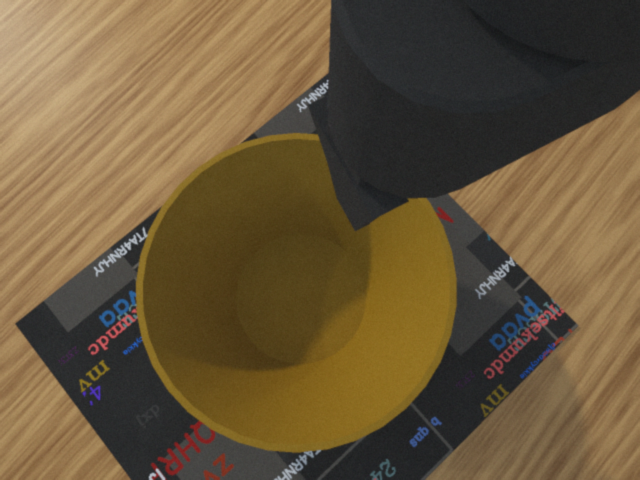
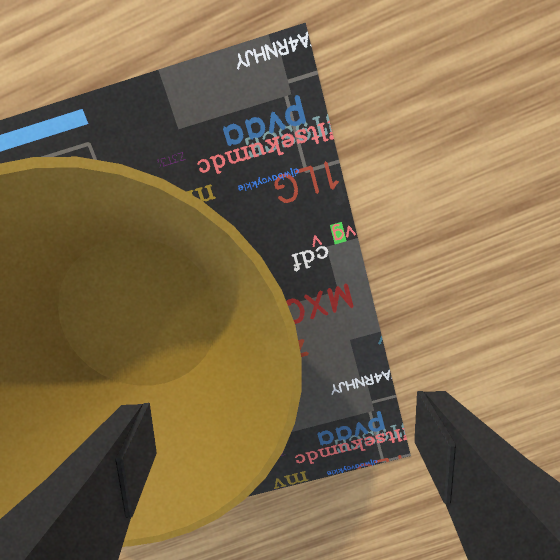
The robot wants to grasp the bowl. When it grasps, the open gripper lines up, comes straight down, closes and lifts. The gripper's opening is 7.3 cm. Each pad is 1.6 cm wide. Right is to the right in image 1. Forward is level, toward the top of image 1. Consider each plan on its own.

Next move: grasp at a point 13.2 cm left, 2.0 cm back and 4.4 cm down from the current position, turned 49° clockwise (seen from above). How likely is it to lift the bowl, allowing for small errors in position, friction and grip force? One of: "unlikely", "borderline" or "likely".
unlikely

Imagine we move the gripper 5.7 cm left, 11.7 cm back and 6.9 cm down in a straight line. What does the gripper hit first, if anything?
The bowl

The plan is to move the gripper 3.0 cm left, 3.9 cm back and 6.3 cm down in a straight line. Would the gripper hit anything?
Yes.
